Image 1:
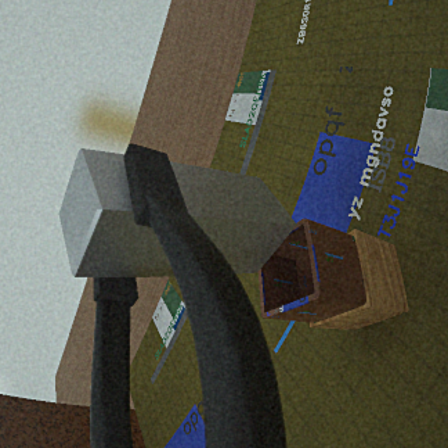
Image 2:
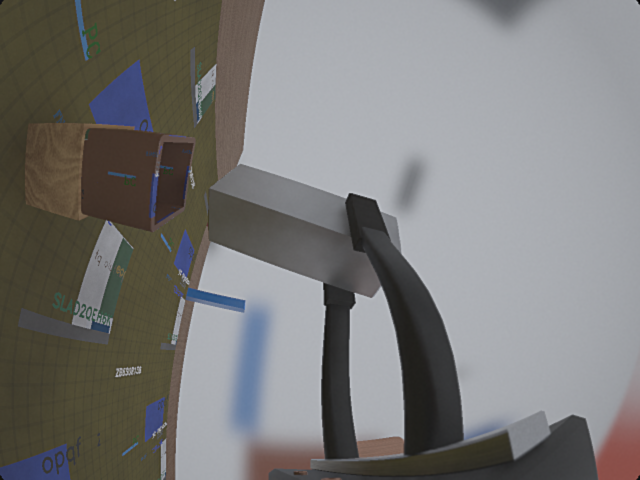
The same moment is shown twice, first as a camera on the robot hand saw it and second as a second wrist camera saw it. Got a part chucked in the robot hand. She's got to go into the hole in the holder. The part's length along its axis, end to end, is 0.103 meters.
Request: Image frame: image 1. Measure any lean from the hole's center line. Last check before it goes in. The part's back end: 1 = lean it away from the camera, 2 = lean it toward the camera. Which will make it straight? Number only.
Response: 1
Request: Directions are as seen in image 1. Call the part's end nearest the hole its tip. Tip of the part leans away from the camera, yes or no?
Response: Yes
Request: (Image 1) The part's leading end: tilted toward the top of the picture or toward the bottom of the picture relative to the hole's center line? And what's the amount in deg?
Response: up, 8°
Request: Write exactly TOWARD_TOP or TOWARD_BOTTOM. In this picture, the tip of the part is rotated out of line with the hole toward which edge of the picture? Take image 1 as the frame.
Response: TOWARD_TOP
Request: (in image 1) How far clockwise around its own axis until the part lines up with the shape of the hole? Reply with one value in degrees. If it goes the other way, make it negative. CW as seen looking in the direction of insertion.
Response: 20
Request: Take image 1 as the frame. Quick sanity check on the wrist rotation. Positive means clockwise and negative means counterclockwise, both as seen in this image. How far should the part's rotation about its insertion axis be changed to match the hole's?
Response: 20°
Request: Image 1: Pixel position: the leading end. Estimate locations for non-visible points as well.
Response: (260, 225)
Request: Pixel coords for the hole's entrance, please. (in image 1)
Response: (284, 270)
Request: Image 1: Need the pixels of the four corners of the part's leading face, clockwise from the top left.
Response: (261, 181), (295, 224), (258, 269), (231, 225)
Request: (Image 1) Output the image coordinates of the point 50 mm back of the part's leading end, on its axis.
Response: (187, 220)
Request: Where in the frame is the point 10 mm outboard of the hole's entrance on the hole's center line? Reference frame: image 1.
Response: (272, 267)
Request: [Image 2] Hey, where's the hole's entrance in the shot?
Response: (174, 179)
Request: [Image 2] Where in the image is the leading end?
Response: (222, 200)
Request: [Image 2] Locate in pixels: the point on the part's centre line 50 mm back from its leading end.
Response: (301, 227)
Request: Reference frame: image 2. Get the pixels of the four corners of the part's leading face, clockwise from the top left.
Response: (208, 188), (237, 165), (232, 209), (208, 237)
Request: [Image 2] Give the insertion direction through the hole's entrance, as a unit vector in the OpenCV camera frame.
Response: [-0.96, -0.20, -0.21]
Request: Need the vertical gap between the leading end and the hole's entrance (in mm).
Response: 25.4 mm
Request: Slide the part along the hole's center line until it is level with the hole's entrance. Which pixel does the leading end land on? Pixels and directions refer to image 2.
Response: (184, 192)
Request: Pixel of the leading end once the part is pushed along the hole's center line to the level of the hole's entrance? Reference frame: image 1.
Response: (292, 234)
